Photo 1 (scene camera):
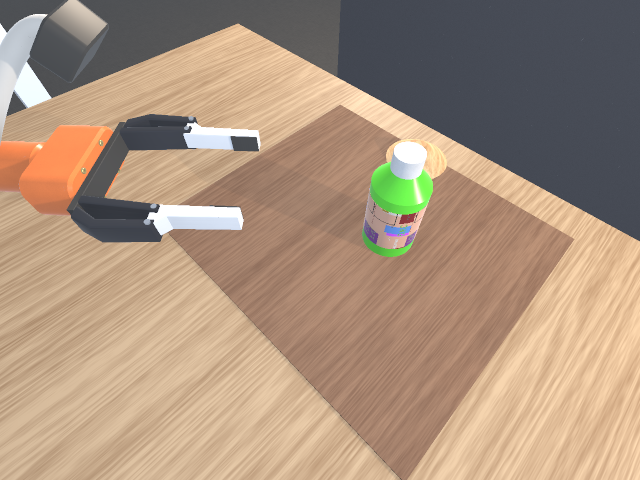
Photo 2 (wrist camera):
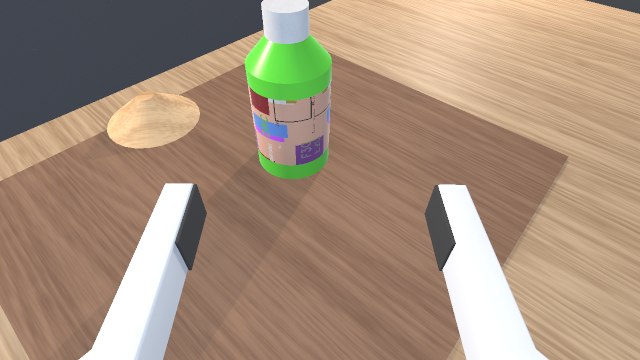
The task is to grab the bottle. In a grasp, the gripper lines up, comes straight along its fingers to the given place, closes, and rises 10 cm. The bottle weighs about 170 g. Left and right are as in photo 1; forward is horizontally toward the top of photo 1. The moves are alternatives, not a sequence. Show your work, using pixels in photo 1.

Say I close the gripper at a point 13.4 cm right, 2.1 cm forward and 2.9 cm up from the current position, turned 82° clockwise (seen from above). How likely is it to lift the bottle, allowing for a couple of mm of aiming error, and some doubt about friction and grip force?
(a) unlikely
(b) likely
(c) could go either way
Open fingertips: (360, 136) and (458, 131)
Their height above the table: 13.2 cm
Way in: clear.
Between the pads: nothing. They close 0.4 cm to the side of it.
Answer: a

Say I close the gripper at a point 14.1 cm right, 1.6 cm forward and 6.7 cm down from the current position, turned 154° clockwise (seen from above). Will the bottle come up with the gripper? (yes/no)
Open fingertips: (377, 185) and (418, 241)
Their height above the table: 3.5 cm
Way in: clear.
The fingers overlap it by 2.3 cm from their tips.
Width at the pads: 5.4 cm
Once gripped, the pads press on it about 15° from head-on.
Weight: about 170 g
Center of mass: (395, 206)
The pads can hold that.
Answer: yes

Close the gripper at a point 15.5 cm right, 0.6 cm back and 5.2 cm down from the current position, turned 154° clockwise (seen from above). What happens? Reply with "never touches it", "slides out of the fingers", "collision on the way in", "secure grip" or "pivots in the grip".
Open fingertips: (395, 191) and (441, 251)
Their height above the table: 5.1 cm
Way in: a finger hits the bottle at (406, 182).
Answer: collision on the way in
